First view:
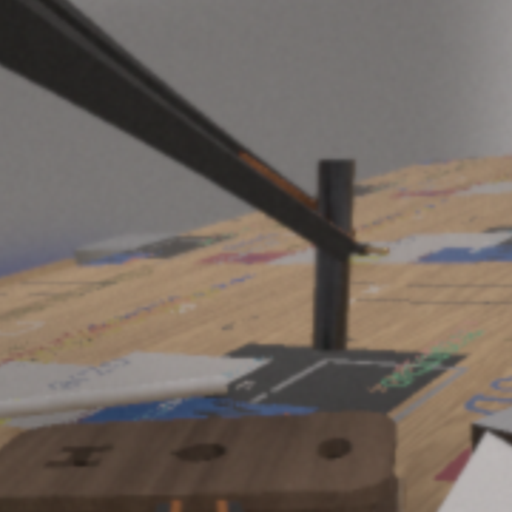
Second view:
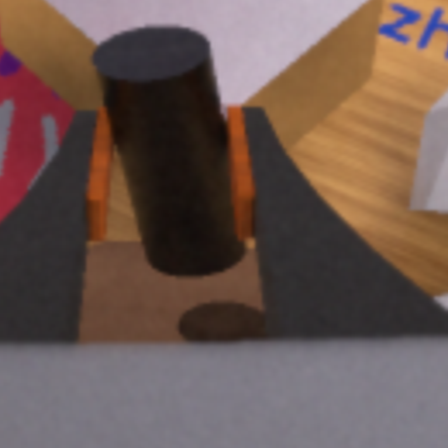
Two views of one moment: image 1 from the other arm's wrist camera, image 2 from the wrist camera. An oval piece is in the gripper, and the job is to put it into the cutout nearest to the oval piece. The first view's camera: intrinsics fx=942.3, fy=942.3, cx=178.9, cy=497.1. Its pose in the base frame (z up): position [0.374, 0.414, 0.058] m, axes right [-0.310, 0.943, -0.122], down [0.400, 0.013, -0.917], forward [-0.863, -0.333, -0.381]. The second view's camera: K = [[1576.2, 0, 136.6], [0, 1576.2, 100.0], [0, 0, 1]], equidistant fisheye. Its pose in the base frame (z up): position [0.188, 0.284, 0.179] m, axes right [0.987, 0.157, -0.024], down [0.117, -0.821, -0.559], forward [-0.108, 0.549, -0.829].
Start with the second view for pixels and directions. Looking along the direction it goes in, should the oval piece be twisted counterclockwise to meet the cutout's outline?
No.

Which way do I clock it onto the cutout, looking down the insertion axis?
Clockwise

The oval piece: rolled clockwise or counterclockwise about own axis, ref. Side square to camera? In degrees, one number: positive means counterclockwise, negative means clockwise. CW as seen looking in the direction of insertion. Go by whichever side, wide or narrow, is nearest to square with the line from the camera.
-10

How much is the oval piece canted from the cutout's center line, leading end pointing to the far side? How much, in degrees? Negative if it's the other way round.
-5

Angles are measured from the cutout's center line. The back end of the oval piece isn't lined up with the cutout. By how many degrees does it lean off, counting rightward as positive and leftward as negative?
-8°

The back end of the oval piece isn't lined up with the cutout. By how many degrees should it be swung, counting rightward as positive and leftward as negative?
+8°
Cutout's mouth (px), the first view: (334, 448)
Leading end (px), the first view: (329, 347)
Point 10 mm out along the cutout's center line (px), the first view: (331, 404)
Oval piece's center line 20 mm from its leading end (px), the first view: (333, 251)
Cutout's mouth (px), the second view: (225, 327)
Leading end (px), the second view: (196, 251)
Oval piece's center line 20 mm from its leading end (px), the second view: (174, 155)
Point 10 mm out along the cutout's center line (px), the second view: (227, 294)
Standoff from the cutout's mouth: 21.5 mm
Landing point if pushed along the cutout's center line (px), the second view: (195, 326)
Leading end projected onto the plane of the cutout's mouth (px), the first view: (335, 441)

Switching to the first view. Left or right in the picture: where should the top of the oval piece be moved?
Left

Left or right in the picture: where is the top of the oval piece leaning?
Right
